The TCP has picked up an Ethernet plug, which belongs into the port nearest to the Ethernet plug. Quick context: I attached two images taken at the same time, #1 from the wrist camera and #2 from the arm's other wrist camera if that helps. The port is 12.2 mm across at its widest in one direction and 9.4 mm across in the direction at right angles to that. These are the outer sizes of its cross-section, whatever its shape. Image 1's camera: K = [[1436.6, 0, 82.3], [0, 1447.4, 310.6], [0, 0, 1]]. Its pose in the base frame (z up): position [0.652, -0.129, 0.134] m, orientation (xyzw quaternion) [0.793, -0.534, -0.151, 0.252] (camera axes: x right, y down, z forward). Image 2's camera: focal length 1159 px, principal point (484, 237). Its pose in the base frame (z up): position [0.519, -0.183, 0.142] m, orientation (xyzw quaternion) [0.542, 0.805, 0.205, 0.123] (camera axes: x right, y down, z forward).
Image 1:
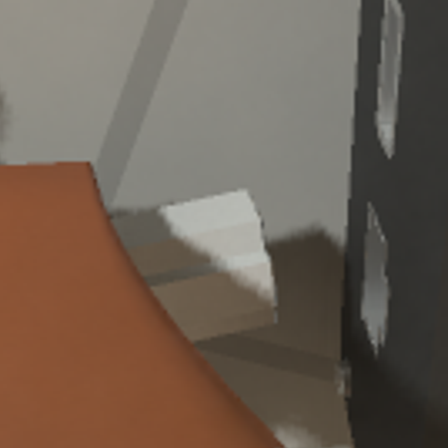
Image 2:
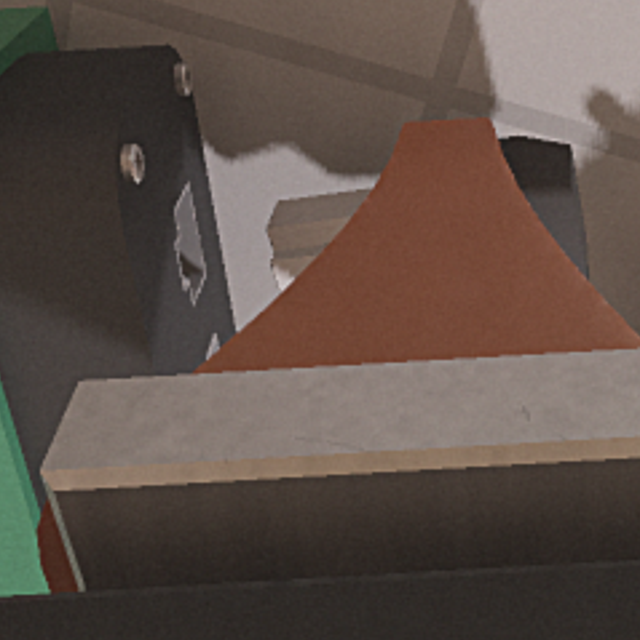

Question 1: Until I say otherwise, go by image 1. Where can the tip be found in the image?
(262, 256)

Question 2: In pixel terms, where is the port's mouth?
(373, 280)

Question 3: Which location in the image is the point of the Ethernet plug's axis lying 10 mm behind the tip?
(162, 277)

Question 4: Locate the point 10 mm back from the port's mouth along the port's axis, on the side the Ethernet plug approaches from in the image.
(272, 286)

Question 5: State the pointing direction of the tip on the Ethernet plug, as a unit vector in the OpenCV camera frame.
[0.98, -0.21, 0.00]

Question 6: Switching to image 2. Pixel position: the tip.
(283, 254)

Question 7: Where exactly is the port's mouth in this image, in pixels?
(190, 243)

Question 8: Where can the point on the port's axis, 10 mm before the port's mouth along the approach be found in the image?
(272, 238)

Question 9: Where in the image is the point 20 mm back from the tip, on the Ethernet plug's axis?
(441, 233)

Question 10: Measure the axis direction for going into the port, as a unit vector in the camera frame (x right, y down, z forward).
[-1.00, 0.06, 0.00]

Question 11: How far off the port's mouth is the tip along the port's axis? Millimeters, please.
11 mm

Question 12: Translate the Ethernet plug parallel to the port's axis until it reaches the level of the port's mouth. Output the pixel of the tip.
(196, 259)

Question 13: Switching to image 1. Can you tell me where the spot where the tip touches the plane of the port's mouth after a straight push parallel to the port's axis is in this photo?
(373, 249)

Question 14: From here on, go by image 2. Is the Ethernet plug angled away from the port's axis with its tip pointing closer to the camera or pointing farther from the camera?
farther

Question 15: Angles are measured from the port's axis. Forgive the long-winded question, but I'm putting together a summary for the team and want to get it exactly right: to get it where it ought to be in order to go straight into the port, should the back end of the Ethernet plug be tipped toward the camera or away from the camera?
Away

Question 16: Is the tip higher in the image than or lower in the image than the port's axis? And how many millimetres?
2 mm lower

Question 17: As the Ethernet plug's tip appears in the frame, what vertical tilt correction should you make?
Tip tilted up

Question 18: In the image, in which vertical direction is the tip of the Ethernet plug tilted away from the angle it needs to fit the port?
Down

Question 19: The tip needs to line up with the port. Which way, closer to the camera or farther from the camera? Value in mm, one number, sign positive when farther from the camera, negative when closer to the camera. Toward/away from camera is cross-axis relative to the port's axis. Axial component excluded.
-2

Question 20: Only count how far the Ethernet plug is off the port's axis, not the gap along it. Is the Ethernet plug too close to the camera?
No.
